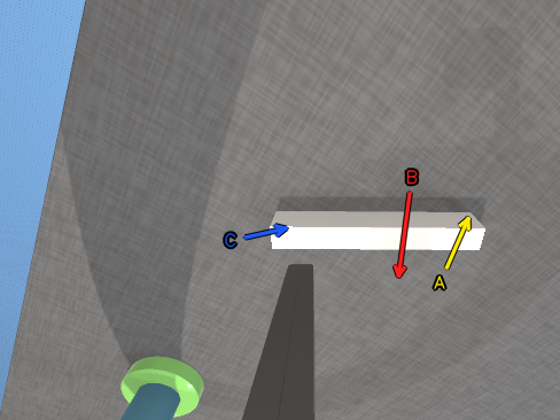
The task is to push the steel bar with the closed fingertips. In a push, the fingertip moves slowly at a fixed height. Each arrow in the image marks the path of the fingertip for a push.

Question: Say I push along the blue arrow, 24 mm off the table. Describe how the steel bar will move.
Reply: It slides along with almost no turn.
